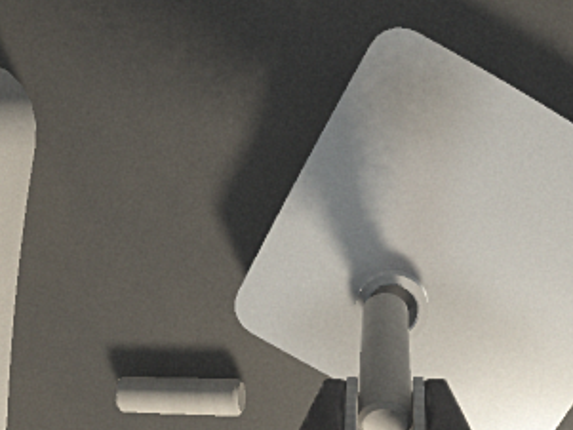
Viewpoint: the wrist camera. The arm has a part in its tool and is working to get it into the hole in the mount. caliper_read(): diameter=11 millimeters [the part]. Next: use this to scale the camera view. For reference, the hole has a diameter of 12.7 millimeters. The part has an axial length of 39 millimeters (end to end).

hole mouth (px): (391, 310)
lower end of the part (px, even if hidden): (384, 309)
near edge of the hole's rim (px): (395, 285)
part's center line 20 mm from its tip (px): (385, 362)
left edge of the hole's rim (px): (366, 306)
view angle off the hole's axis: 17.0°
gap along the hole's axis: 3 mm
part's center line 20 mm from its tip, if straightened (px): (380, 336)
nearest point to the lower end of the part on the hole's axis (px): (391, 313)
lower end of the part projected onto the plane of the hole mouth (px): (385, 306)
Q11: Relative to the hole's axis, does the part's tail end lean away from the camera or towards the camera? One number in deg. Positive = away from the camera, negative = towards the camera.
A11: 18.2
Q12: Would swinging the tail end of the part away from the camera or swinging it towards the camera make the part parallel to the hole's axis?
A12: towards
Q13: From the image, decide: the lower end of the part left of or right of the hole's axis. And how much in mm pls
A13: 2 mm left
